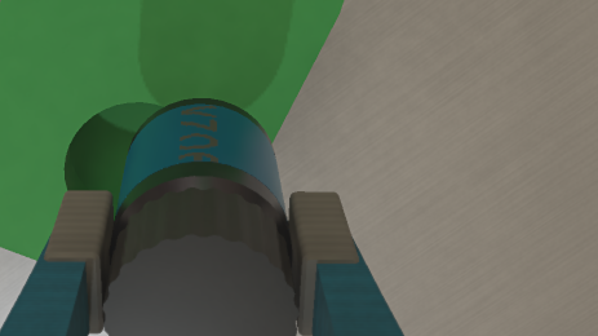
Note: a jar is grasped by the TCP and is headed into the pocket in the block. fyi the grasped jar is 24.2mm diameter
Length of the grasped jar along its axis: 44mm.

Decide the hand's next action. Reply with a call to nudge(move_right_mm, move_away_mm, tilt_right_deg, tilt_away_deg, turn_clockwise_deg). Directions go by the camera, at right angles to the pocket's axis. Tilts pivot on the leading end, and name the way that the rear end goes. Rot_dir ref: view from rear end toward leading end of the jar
nudge(-11.0, 4.8, 5, -3, 0)
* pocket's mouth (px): [137, 172]
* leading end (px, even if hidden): [201, 163]
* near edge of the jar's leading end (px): [194, 105]
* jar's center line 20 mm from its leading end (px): [200, 221]
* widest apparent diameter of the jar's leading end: 123 px
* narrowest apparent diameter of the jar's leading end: 111 px
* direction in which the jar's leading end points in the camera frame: [0.03, -0.42, 0.91]
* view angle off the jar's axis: 24°
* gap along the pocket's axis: 12 mm
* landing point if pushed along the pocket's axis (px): [195, 139]
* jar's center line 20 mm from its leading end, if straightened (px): [212, 212]
